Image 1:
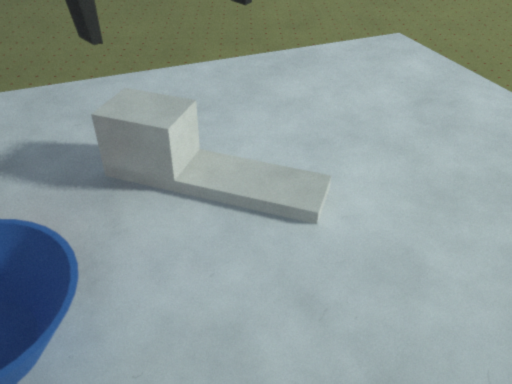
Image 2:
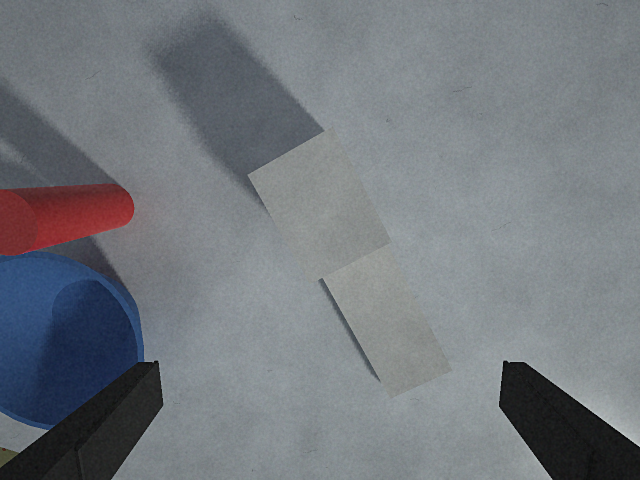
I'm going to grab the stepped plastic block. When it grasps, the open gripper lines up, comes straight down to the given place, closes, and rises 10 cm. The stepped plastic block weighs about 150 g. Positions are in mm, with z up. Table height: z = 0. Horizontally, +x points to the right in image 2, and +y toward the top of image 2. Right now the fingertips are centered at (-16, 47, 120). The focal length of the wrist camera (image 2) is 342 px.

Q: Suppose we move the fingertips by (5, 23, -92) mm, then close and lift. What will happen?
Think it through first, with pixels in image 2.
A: Open fingertips: (249, 238) and (428, 237)
Their height above the table: 28 mm
Way in: clear.
The fingers overlap it by 23 mm from their tips.
Width at the pads: 50 mm
Once gripped, the pads press on it about 15° from head-on.
Weight: about 150 g
Center of mass: (339, 236), 1 mm horizontally from the middle of where it's gripped
The pads can hold that.
Answer: It's held firmly, and lifts cleanly.

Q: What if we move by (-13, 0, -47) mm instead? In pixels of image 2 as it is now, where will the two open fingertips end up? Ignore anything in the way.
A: (184, 313) and (411, 313)

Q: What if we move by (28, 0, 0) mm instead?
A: (262, 383) and (605, 384)

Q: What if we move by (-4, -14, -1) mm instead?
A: (154, 423) and (480, 424)

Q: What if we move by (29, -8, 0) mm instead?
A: (267, 408) and (605, 409)

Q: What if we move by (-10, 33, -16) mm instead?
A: (144, 254) and (450, 251)

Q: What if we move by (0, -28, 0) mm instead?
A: (170, 468) and (490, 470)

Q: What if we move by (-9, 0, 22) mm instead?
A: (70, 444) and (508, 447)
